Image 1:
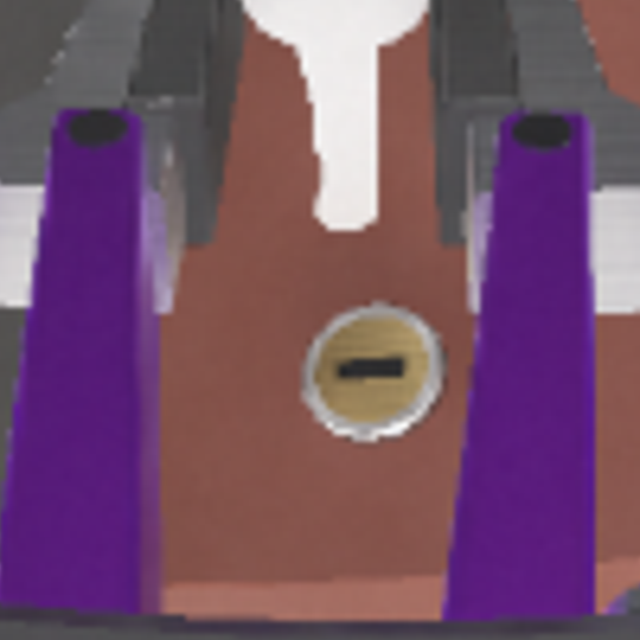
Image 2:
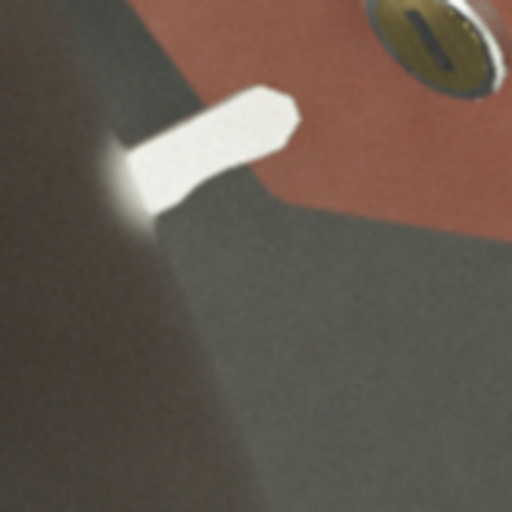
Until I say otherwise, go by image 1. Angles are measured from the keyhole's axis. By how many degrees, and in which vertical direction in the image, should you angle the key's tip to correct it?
6.8° up
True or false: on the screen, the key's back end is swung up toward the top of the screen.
True
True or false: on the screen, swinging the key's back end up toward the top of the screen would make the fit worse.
True
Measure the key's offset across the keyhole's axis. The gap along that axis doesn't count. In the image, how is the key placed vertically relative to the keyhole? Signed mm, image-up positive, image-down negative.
+14.4 mm
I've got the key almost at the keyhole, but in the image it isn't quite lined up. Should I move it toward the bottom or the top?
bottom
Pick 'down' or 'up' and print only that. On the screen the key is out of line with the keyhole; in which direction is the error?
up
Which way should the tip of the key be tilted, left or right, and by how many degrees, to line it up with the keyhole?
Right, 15.9 degrees
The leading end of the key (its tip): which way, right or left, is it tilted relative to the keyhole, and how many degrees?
Left, 15.9°
